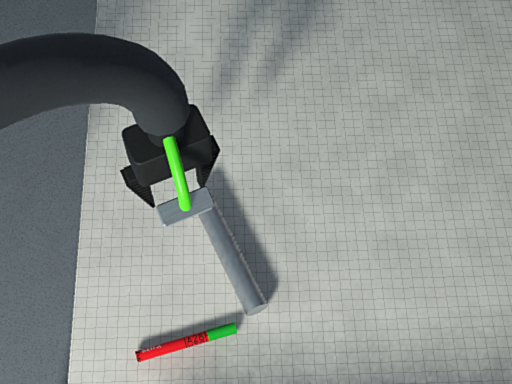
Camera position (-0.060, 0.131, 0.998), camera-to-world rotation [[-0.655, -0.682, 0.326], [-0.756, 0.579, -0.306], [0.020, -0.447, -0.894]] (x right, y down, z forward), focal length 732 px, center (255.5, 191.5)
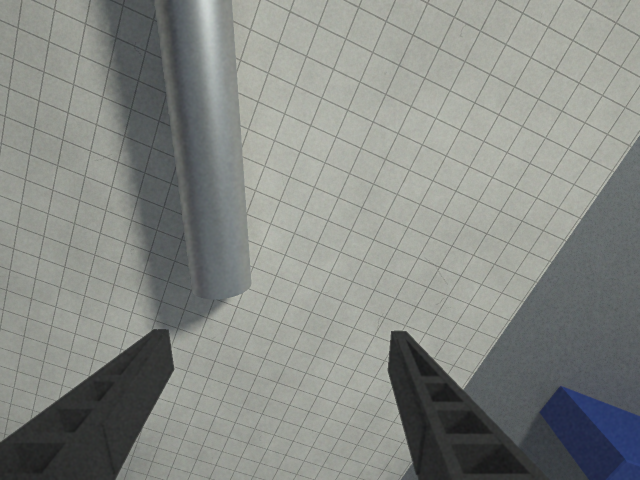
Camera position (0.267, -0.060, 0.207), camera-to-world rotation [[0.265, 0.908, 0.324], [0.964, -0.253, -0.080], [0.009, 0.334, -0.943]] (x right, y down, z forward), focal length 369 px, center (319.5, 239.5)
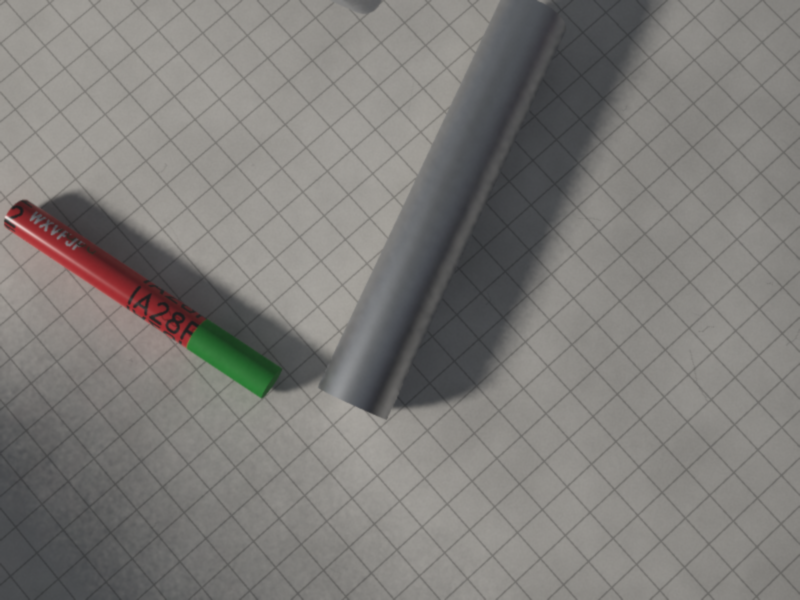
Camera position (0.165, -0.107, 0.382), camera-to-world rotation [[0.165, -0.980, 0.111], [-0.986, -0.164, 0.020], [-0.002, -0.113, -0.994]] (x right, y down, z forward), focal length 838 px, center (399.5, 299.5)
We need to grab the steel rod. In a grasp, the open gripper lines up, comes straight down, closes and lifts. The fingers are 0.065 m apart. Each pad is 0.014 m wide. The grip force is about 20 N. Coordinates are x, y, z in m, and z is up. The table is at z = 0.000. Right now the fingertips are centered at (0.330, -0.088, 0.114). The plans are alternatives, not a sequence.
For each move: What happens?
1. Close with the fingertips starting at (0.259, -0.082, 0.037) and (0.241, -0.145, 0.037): The fingers miss it, and close on air.
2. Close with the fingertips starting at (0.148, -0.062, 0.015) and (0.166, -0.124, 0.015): It slips out as the fingers close.
